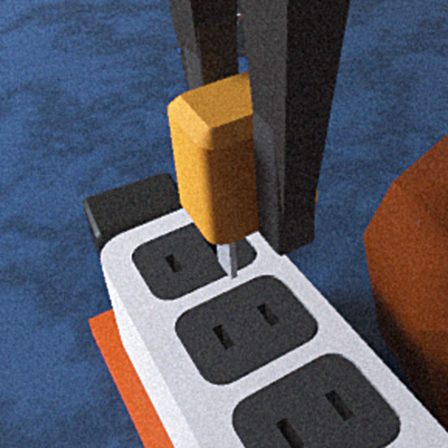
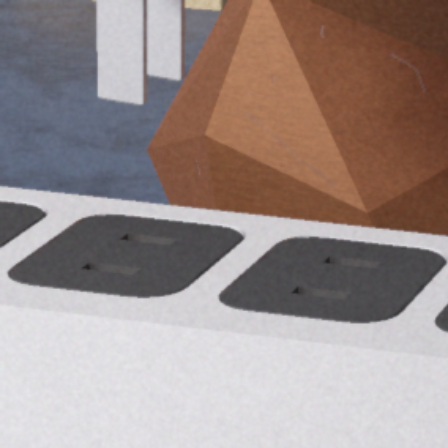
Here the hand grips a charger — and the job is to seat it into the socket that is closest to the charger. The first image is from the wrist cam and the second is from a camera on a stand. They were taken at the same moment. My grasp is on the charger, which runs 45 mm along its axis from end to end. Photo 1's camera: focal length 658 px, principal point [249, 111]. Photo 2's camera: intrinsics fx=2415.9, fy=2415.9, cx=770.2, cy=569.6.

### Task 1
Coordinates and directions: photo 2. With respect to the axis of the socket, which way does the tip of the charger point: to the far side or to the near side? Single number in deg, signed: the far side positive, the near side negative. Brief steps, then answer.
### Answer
If it were straight, the charger would be seen about 74° from end-on
It's seen about 72° from end-on
Its top leans 74 - 72 = 2° to the near side, so its tip points to the far side
Answer: 2

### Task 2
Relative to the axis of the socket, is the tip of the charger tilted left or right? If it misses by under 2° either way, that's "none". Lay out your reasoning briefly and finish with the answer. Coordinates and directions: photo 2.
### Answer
Tip at [142, 89]
10 mm back along its center line: [141, 16]
If it were straight, that would be at [137, 16]
The difference has a component of 4.8 px right
At about 7.68 px/mm, that's 4.8 / 7.68 = 0.6 mm
Its top leans asin(0.6 / 10) = 3° that way, so its tip points left
Answer: left

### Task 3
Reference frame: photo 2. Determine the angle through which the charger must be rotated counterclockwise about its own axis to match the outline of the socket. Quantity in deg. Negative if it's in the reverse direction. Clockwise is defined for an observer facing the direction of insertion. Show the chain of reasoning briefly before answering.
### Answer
Across its tip, its midline runs from [120, 85] to [163, 93]
Matched to the socket, that would run from [120, 85] to [163, 93]
So it's rolled about 0°
Answer: 0
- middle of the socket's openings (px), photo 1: [245, 325]
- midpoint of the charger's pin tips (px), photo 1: [252, 258]
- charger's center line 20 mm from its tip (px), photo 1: [248, 193]
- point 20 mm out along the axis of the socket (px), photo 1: [239, 266]
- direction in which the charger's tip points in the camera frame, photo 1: [0.04, 0.82, 0.57]
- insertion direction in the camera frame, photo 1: [0.08, 0.85, 0.52]
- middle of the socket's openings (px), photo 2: [129, 253]
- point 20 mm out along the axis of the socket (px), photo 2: [119, 113]
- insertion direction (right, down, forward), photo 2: [-0.05, 0.89, 0.45]
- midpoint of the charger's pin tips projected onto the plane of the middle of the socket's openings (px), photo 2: [152, 249]
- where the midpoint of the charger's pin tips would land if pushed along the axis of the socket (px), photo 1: [259, 326]
